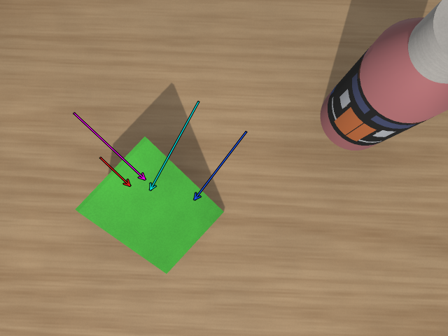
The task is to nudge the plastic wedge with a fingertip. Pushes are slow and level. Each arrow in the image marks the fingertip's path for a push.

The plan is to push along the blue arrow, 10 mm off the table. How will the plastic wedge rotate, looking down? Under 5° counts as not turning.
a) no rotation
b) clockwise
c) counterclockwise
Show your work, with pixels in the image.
The push goes from (246, 131) to (194, 199).
In the image, it goes mostly down.
The center of mass is at (148, 201).
The push's line passes right of the center of mass.
Pushing down, right of the center of mass, turns it clockwise.
Answer: b
